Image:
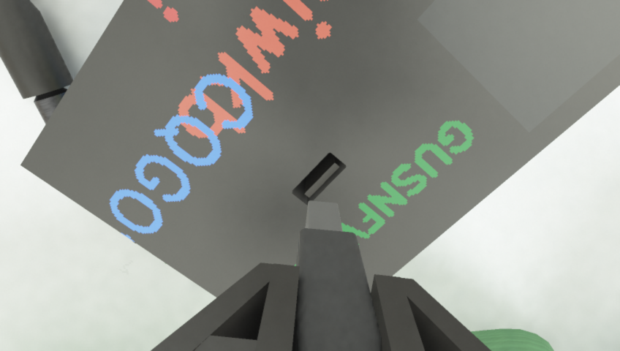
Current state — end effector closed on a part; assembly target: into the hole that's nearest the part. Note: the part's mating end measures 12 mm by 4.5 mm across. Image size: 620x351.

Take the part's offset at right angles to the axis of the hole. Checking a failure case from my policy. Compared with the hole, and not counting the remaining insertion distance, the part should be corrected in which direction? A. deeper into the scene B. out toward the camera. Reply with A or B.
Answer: A
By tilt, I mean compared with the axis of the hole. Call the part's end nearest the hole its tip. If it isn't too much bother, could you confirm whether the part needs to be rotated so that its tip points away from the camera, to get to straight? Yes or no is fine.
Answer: No
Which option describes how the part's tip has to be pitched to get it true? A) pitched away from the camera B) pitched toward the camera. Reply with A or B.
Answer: B
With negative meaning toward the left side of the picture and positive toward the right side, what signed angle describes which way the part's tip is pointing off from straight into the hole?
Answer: -2.7°
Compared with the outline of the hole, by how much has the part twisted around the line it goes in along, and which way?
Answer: Anticlockwise, 35.1°.
